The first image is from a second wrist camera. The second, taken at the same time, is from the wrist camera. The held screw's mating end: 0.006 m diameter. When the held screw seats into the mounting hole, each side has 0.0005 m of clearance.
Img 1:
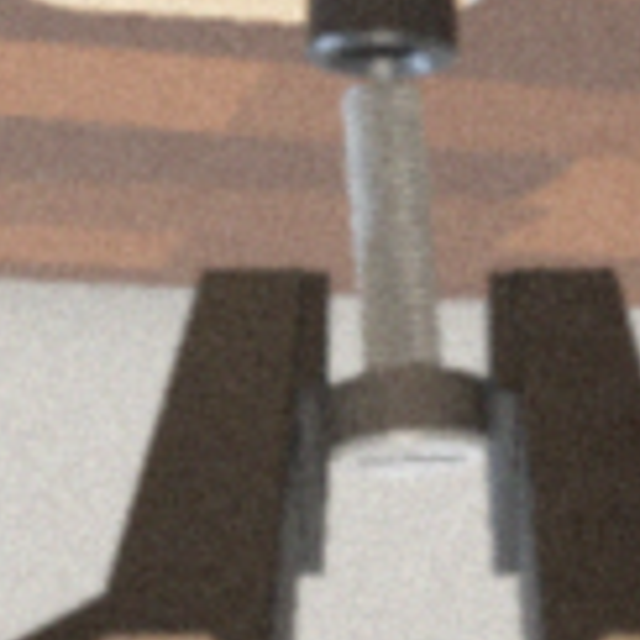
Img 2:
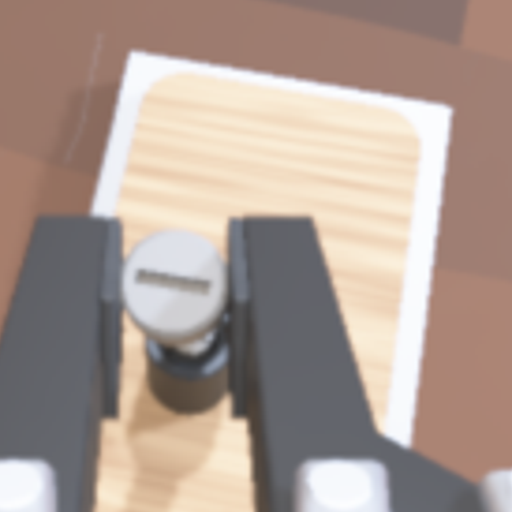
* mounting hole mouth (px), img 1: (382, 60)
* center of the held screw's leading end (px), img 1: (382, 93)
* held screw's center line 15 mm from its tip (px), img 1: (397, 283)
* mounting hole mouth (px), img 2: (190, 333)
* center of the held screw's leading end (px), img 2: (190, 329)
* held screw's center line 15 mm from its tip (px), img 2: (181, 306)
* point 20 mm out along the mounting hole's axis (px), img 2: (192, 276)
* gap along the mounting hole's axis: 3 mm
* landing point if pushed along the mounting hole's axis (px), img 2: (190, 336)
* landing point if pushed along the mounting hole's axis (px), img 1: (382, 58)
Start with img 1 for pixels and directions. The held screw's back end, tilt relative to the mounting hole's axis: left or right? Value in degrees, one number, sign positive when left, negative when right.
-4
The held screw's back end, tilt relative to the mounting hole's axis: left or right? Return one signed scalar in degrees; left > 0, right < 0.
-4
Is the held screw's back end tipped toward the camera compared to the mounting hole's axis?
yes
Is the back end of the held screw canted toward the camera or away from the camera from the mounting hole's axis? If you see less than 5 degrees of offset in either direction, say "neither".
toward
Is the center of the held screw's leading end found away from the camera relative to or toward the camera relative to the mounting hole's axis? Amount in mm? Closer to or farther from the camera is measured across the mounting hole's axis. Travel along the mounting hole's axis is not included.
0 mm
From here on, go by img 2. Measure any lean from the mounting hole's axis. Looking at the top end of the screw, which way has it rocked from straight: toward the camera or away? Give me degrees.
Toward the camera, 8°
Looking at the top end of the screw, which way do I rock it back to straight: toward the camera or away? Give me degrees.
Away from the camera, 8°
